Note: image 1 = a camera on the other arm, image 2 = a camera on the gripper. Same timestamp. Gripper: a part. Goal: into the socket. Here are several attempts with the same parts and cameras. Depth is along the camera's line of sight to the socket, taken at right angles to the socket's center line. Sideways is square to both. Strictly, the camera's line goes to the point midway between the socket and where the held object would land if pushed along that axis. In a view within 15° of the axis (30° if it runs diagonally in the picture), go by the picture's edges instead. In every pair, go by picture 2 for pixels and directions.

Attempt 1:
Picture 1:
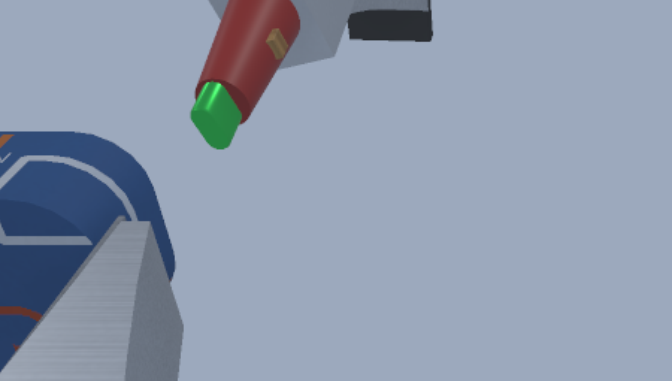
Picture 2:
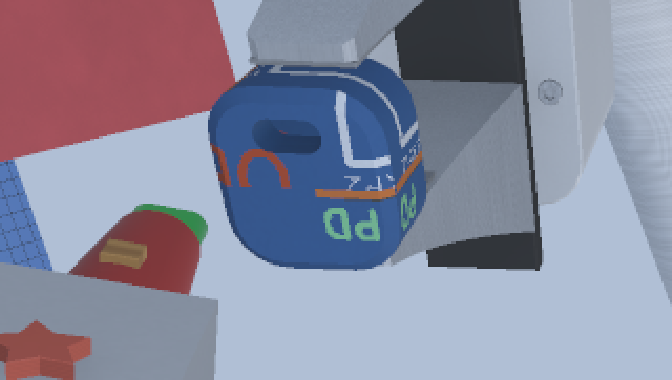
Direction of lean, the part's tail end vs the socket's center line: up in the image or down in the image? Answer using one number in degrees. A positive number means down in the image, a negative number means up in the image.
0

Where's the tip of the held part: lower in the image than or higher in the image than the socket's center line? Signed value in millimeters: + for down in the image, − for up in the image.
-0.4

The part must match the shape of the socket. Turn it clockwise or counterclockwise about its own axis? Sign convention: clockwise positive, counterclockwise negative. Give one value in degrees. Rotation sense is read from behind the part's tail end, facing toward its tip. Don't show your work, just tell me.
-15
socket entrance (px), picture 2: (286, 136)

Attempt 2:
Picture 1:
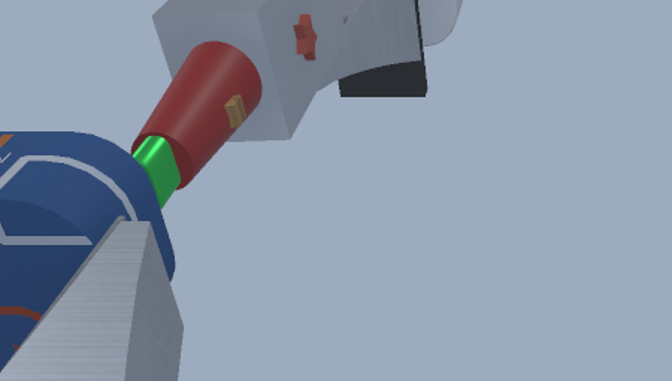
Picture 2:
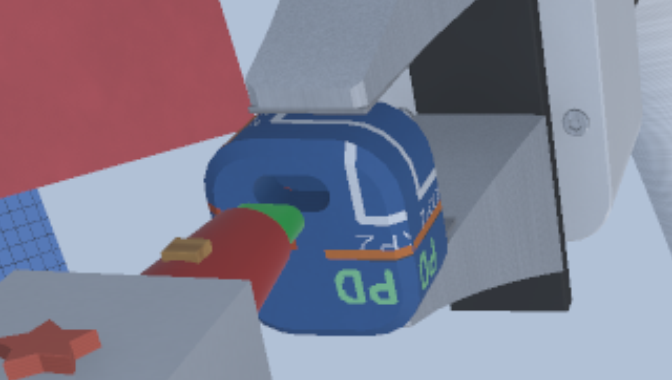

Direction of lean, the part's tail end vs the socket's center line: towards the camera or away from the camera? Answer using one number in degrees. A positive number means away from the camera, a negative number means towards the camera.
0

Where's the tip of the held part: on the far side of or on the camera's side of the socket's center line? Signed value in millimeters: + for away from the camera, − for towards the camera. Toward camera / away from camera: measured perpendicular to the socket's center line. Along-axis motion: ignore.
0.1

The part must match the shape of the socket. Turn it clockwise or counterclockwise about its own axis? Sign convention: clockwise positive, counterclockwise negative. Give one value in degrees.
-2
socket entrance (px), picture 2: (291, 193)

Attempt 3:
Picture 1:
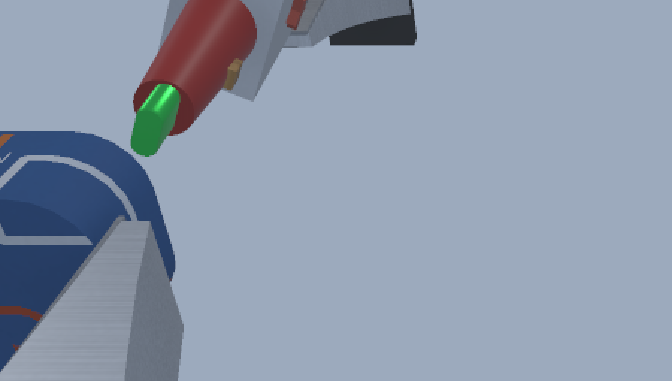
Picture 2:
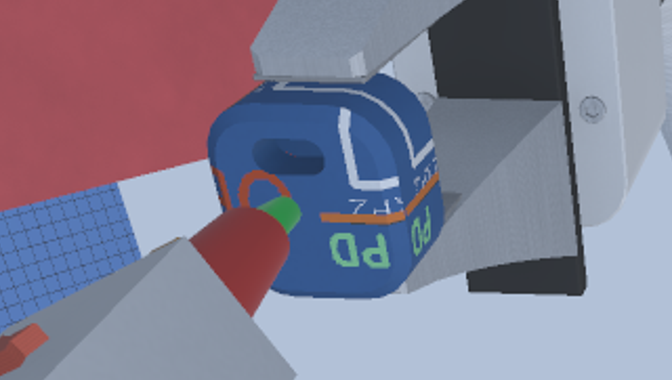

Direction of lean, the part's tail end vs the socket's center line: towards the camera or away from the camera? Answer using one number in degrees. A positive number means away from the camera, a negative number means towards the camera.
-2

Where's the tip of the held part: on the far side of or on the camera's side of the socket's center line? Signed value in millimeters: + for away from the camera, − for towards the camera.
-1.7

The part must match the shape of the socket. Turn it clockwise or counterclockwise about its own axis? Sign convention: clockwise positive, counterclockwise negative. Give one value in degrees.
26
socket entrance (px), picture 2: (288, 157)
